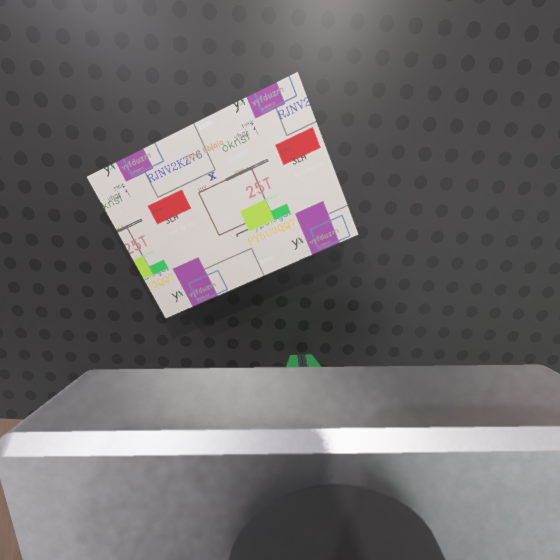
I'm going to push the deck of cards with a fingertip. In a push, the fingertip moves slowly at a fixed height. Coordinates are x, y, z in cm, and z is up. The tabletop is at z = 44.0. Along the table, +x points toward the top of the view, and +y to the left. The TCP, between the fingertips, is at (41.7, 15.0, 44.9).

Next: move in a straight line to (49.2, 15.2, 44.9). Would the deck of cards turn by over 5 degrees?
Yes

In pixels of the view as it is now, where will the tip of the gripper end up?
(297, 203)

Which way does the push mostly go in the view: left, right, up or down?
up

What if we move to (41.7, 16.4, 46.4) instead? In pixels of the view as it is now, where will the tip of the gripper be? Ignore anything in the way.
(270, 379)
